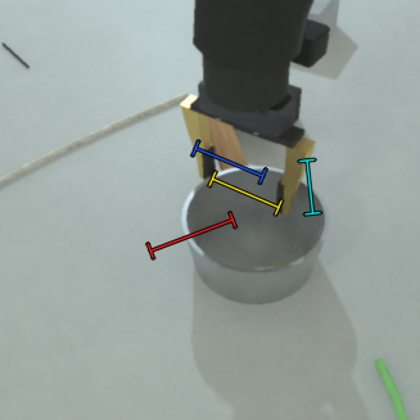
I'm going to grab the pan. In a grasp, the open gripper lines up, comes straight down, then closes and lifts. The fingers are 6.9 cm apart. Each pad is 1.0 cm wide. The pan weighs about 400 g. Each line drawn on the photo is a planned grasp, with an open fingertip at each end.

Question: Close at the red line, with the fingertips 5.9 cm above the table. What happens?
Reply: The fingers miss it, and close on air.
